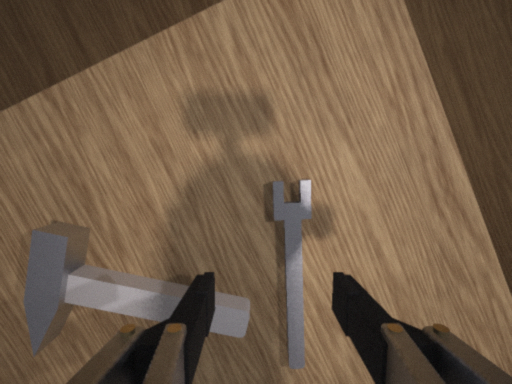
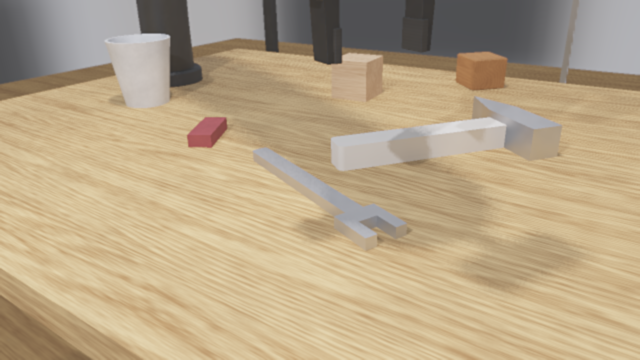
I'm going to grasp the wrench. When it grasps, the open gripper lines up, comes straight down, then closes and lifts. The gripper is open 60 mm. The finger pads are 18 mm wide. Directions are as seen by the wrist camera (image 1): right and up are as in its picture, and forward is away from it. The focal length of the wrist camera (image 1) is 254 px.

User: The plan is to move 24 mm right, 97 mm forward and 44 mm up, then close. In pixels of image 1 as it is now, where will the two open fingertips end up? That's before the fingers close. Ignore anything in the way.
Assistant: (259, 199) and (326, 199)

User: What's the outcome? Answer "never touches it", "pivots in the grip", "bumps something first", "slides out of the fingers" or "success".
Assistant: success

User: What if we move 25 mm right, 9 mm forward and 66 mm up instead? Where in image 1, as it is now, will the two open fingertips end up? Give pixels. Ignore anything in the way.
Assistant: (263, 164) and (372, 165)

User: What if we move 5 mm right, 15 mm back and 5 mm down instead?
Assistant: (220, 315) and (351, 314)

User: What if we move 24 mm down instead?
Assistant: (215, 337) and (332, 337)

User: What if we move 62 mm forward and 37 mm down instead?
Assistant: (228, 308) and (307, 308)
